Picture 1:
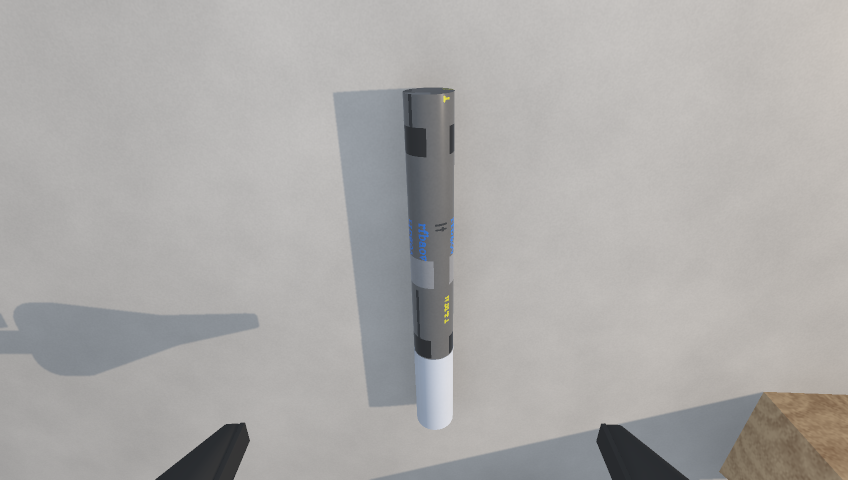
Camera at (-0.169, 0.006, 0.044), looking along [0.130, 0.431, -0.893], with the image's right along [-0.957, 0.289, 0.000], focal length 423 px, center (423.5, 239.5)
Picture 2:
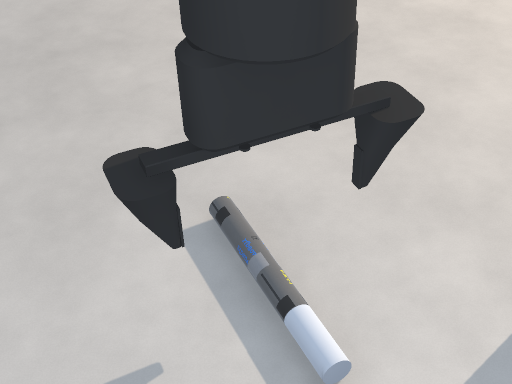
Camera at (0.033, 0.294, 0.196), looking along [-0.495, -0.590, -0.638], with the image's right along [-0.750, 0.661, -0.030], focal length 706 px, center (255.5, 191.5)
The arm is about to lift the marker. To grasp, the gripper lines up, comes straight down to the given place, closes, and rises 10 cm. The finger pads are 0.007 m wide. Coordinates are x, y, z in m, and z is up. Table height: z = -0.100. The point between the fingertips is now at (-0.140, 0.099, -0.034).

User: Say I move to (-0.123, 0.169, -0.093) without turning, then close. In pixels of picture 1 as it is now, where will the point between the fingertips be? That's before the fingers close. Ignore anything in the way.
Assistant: (431, 431)

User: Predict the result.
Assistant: The fingers miss it, and close on air.

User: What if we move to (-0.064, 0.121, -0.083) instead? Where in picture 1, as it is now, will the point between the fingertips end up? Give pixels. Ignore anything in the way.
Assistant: (263, 401)

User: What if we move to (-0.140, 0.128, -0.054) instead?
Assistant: (448, 438)
